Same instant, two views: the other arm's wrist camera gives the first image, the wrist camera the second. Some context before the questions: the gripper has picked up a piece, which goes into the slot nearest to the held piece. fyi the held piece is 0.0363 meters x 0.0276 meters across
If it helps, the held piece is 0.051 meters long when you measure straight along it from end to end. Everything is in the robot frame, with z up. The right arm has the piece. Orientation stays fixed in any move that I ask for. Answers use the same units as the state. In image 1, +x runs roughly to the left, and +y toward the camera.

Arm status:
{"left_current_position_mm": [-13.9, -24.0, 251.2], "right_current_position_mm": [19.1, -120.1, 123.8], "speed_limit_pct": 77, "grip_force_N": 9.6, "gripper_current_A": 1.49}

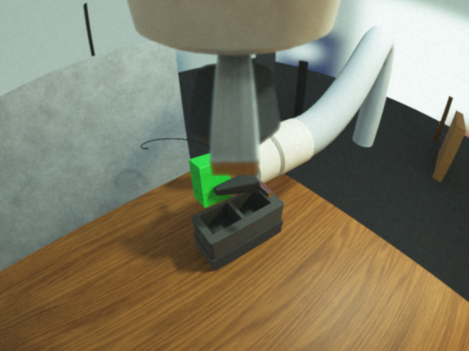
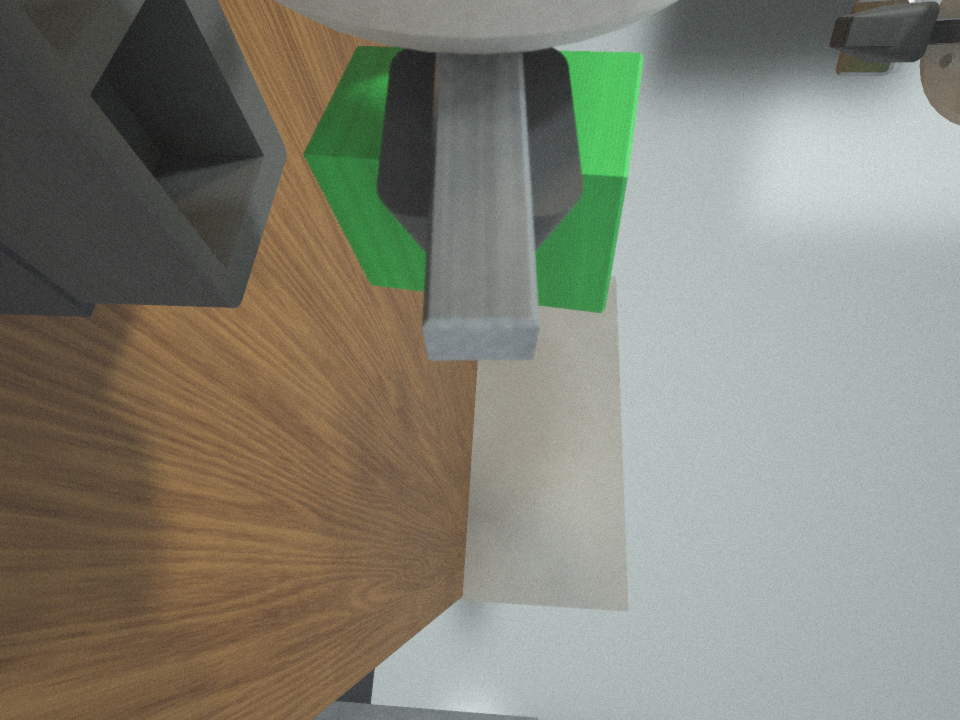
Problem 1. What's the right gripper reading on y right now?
-120.1
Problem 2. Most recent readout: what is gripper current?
1.49 A
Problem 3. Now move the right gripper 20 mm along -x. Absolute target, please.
[-0.9, -120.1, 123.8]
